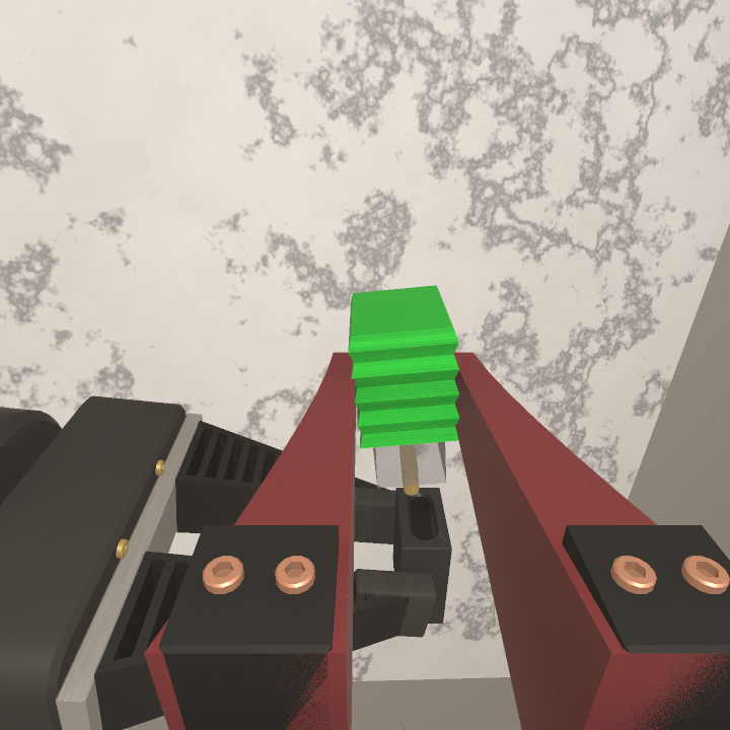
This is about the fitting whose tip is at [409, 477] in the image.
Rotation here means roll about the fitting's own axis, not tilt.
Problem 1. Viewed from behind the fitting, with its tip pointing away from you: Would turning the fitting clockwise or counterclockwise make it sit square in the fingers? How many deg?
0 degrees
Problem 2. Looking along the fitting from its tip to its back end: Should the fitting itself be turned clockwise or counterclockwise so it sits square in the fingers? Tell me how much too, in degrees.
0 degrees
